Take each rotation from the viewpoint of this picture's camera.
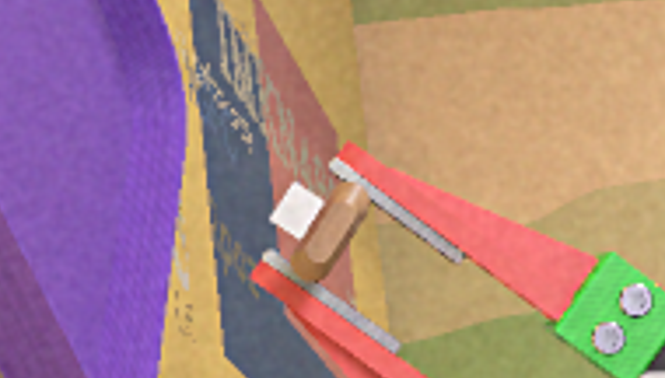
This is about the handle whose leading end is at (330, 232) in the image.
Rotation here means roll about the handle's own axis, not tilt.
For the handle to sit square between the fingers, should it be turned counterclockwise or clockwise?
clockwise
